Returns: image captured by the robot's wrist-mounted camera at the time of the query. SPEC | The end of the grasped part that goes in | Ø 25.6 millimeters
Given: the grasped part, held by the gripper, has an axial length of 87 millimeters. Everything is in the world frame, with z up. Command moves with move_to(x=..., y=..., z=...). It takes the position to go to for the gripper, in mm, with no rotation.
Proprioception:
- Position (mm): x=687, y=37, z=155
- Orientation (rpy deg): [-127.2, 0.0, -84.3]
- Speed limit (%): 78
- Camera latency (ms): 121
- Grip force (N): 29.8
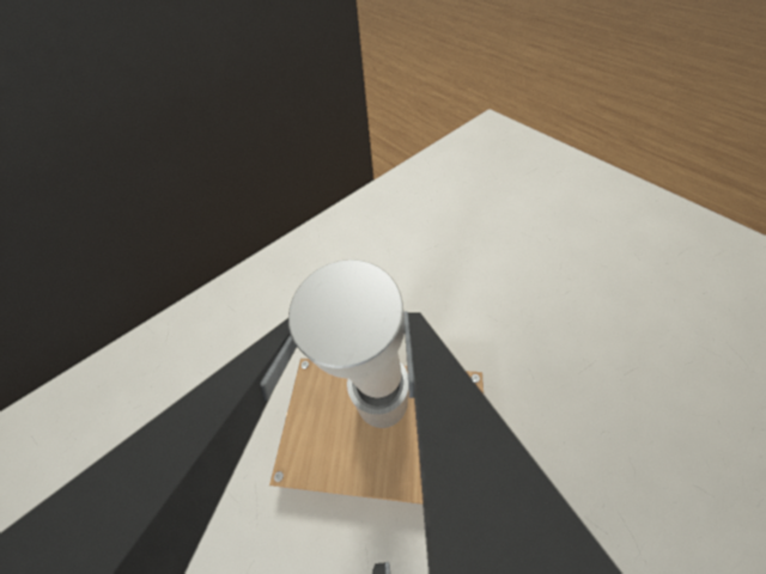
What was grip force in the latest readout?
29.8 N
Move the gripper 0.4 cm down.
move_to(x=687, y=37, z=151)
